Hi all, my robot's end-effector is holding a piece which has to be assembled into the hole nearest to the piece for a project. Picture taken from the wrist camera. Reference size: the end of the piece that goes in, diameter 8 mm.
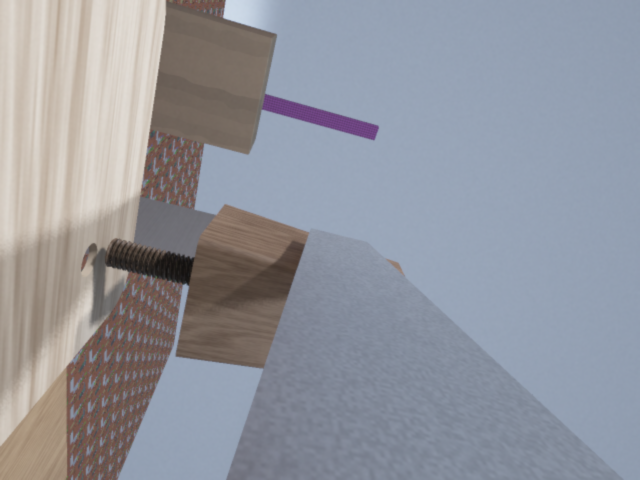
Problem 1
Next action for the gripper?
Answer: Shift the piece 3 mm toward the bottom of the picture and 5 mm to the near side. Then slide it straight in.
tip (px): (111, 252)
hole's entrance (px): (89, 260)
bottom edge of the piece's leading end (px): (106, 266)
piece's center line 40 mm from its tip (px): (262, 288)
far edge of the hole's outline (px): (95, 261)
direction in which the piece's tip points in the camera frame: [-0.96, -0.25, -0.10]
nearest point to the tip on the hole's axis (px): (101, 262)
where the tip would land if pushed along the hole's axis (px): (99, 249)
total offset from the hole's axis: 6 mm
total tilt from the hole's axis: 2°
